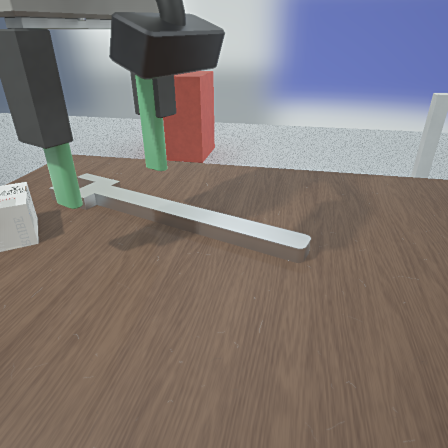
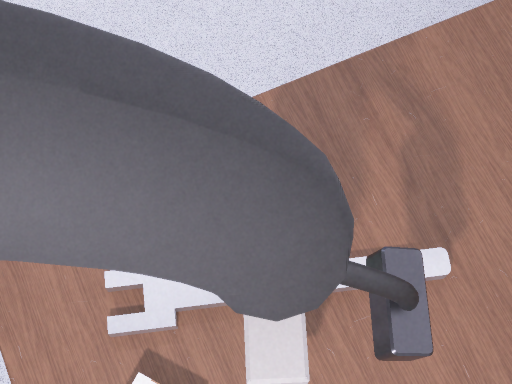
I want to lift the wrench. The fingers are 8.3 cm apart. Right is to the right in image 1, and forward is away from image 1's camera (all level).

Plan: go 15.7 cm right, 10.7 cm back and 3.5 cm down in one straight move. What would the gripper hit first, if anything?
Nothing
